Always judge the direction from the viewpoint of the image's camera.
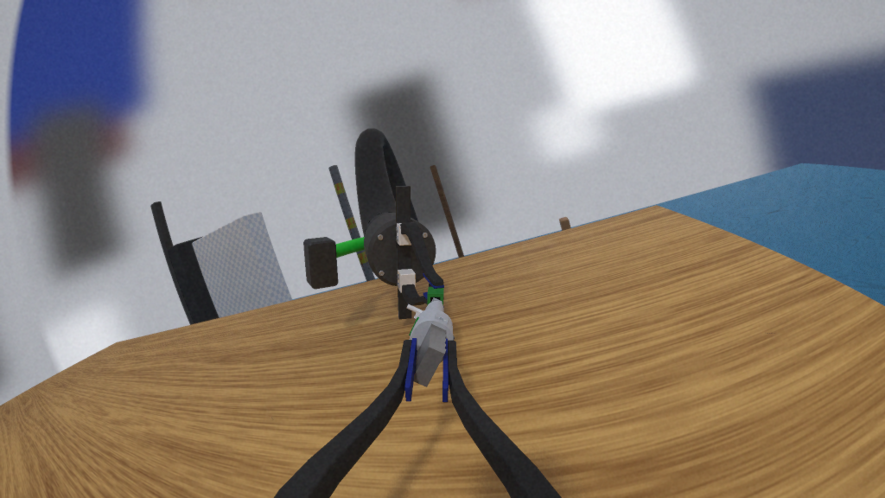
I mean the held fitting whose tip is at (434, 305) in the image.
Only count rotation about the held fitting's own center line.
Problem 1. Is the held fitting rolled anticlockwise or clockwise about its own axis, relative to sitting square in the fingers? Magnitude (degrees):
25 deg clockwise
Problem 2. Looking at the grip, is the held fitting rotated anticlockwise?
No
